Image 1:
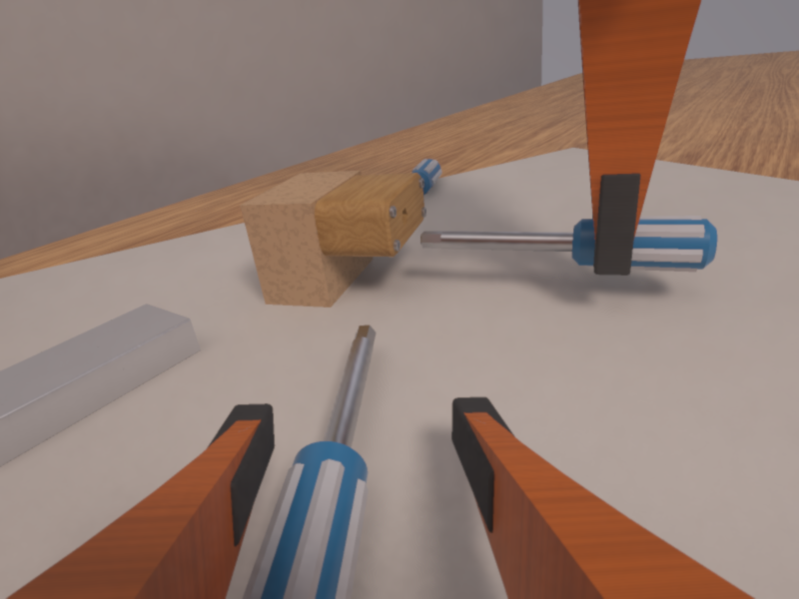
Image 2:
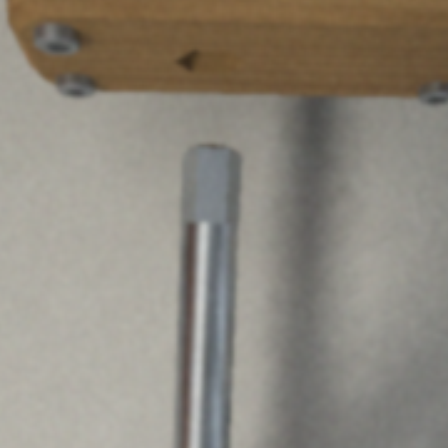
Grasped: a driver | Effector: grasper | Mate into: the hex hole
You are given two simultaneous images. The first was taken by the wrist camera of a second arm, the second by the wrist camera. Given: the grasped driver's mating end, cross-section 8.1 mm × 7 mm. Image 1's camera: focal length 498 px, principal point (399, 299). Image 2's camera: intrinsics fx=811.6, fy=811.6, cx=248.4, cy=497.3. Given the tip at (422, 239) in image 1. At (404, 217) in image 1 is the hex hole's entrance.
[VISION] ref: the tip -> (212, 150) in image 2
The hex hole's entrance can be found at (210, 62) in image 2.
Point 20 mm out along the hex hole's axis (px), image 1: (447, 216)
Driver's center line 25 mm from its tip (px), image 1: (475, 240)
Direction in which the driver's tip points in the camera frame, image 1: [-0.93, -0.06, 0.35]
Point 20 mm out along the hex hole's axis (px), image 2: (212, 235)
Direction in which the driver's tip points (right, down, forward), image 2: [0.05, -0.99, -0.16]
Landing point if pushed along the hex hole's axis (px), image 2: (212, 92)
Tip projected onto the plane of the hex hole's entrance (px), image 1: (407, 239)
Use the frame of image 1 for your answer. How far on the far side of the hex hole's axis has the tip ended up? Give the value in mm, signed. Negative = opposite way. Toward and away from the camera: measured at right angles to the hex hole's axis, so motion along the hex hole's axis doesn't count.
4.1
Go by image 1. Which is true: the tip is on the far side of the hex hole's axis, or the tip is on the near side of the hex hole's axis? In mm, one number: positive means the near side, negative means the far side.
-4.1
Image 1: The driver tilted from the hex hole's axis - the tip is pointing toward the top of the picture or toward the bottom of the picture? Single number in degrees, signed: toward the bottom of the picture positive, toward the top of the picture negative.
-0.7
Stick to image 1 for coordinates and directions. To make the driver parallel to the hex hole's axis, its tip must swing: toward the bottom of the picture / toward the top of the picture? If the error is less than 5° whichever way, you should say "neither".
neither
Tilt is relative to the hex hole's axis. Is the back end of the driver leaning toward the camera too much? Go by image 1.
Yes
